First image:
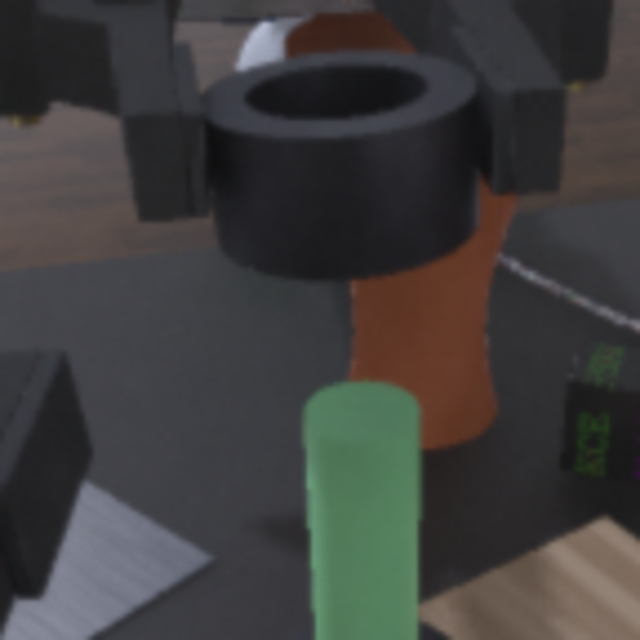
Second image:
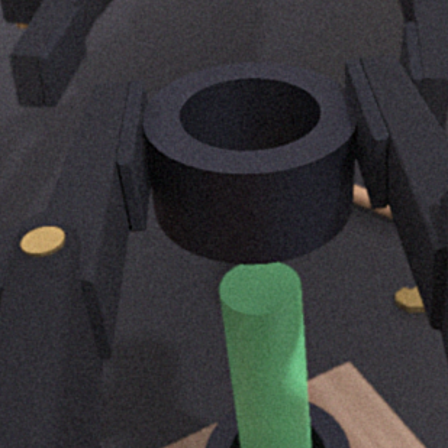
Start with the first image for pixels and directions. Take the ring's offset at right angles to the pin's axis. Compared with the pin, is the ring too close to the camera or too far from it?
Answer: Too far
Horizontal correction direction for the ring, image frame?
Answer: right
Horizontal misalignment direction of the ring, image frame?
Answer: left
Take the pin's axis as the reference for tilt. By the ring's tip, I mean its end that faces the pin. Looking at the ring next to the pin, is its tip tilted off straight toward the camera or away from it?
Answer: Its tip is tilted off toward the camera.
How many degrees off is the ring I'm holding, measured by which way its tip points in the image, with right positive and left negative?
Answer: 3°
